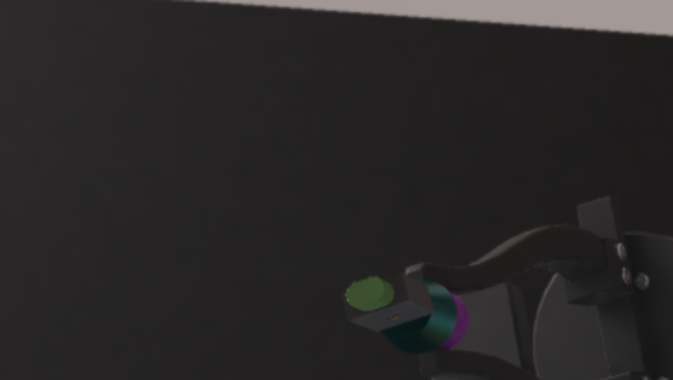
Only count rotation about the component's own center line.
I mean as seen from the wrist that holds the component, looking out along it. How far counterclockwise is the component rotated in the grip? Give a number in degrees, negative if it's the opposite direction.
-6

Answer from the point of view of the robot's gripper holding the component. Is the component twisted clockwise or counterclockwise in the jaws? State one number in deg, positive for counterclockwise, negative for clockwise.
-6
